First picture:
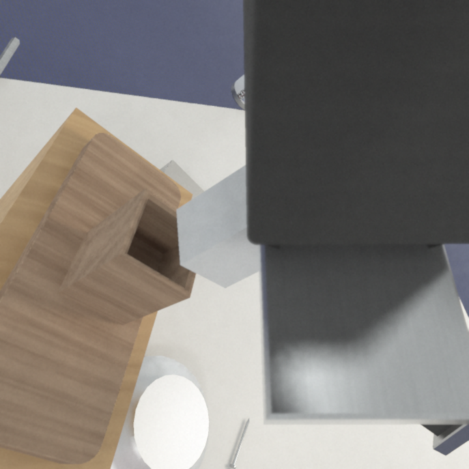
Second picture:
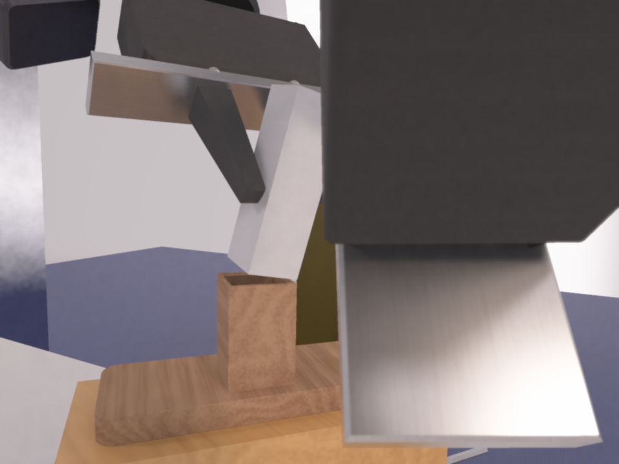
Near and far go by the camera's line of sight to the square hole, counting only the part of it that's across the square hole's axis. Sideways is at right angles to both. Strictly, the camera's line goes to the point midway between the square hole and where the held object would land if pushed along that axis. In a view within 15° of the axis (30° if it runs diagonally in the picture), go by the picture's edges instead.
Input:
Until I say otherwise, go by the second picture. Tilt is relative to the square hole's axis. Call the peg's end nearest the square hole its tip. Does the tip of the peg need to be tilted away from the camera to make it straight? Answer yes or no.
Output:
no
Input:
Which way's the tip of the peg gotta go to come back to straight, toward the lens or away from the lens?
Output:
Toward
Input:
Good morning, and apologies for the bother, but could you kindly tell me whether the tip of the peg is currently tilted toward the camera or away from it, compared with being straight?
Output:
Away
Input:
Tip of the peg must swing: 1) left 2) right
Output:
2
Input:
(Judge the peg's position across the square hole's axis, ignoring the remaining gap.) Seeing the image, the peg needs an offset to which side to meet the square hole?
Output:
The left
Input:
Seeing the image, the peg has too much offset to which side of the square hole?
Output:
The right
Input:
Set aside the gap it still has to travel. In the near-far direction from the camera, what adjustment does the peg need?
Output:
Move it farther from the camera.
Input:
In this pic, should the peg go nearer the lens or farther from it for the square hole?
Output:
Farther
